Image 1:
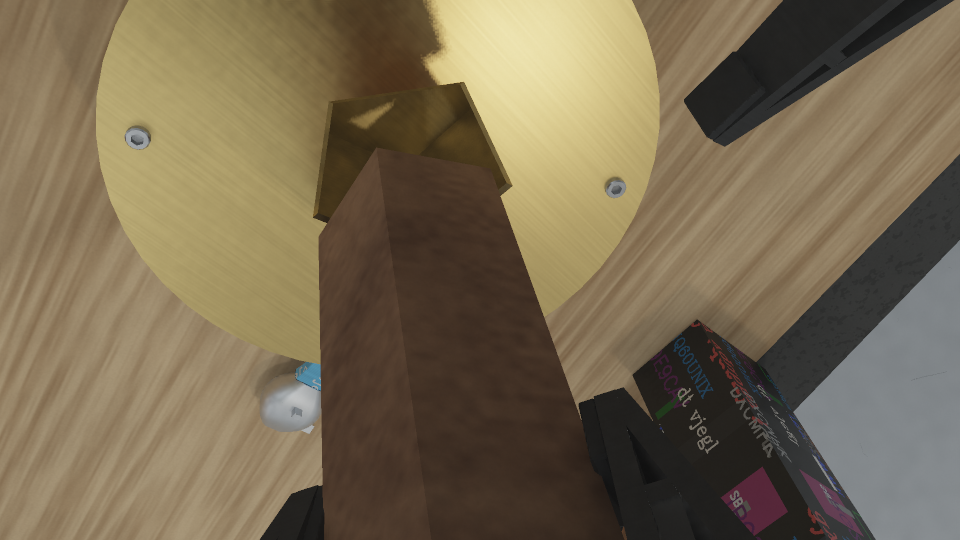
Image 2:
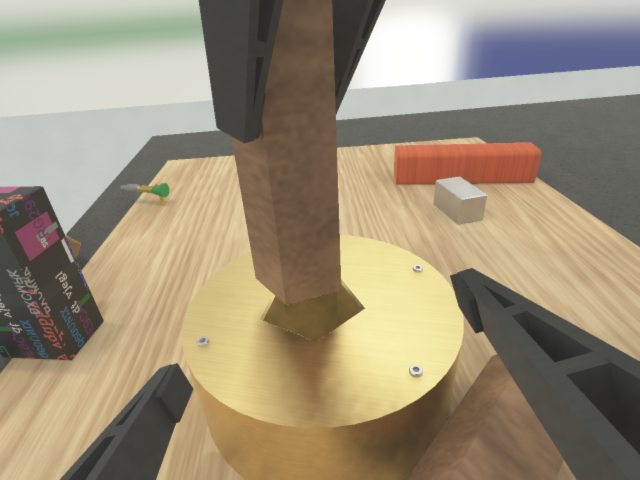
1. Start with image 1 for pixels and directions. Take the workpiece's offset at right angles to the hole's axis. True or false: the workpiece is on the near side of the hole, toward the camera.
False
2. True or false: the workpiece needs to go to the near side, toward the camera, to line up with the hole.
True
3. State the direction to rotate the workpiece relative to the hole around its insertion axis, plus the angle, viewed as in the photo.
counterclockwise, 21.3°
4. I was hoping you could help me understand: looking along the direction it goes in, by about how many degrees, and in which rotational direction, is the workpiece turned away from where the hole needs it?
21.3° clockwise
